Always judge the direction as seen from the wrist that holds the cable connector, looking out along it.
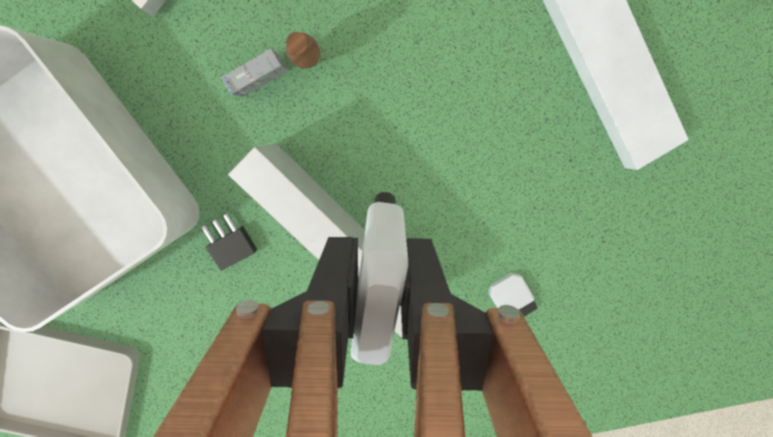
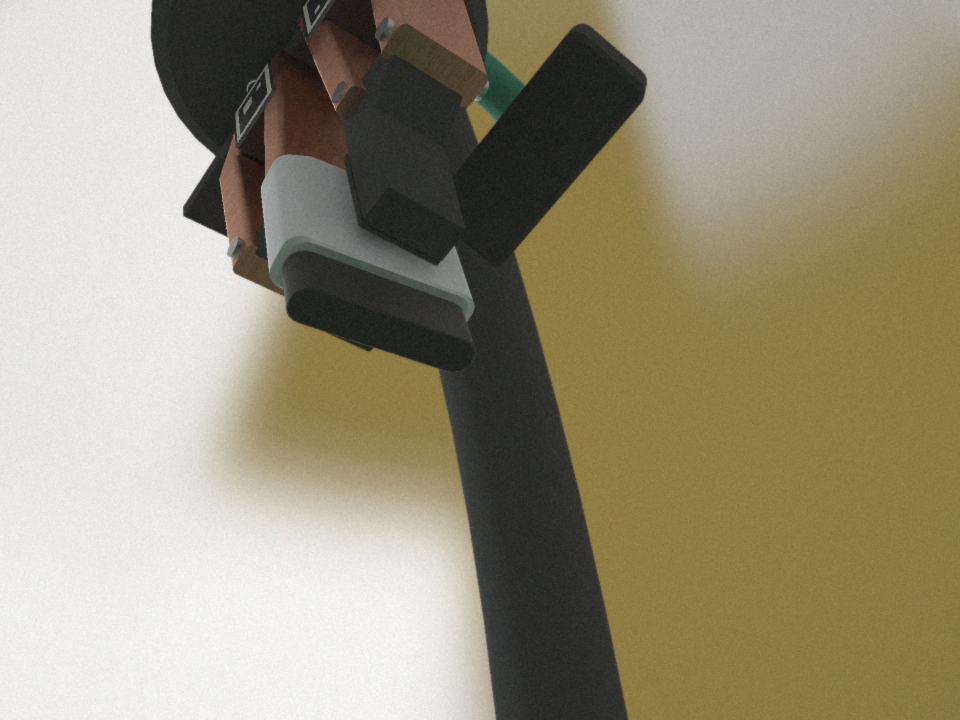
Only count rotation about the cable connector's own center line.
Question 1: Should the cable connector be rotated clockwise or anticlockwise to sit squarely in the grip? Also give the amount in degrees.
anticlockwise, 7 degrees
